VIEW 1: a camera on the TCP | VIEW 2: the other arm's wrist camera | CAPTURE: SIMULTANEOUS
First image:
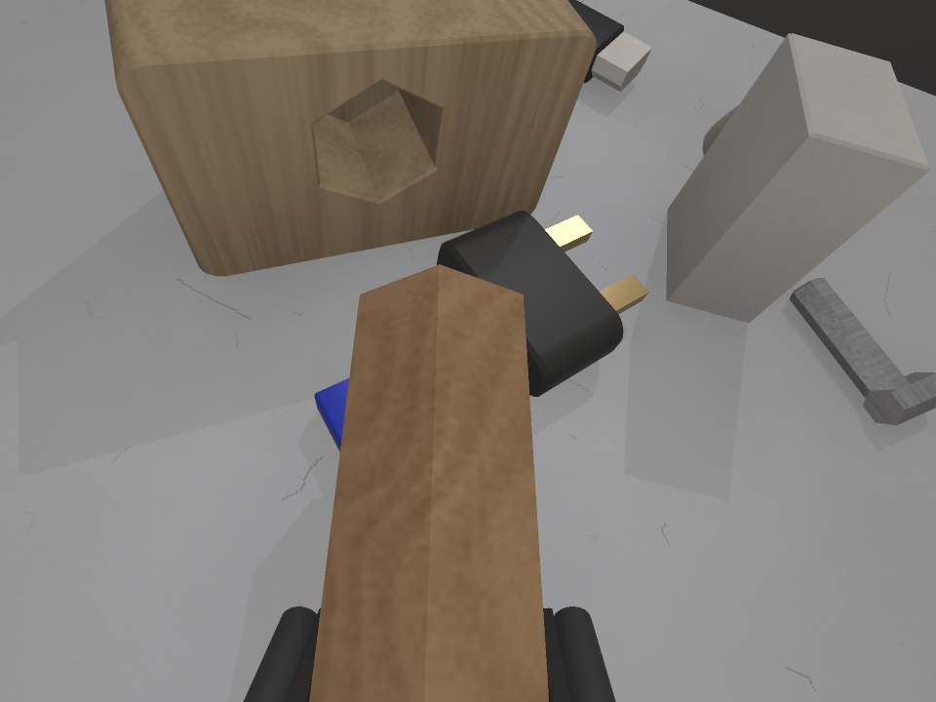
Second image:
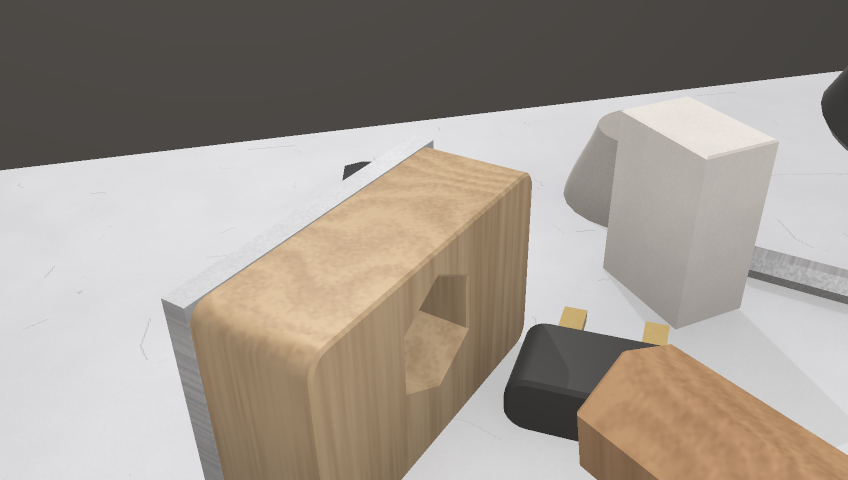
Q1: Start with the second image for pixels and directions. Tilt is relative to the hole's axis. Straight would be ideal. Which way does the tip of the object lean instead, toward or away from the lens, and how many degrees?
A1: Away from the lens, 16°
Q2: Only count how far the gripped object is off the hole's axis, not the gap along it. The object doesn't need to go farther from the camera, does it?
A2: Yes, it does.
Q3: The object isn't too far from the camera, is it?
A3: No, it isn't.
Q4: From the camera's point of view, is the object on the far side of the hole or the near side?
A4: The near side
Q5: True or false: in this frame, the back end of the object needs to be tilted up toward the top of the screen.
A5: True
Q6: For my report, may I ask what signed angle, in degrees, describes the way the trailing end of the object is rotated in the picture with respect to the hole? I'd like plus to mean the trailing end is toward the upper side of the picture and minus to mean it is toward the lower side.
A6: -14°
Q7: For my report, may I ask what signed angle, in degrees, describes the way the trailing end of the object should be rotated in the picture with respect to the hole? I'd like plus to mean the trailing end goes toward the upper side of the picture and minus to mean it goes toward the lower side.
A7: +14°
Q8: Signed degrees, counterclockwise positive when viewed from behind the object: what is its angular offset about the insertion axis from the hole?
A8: +9
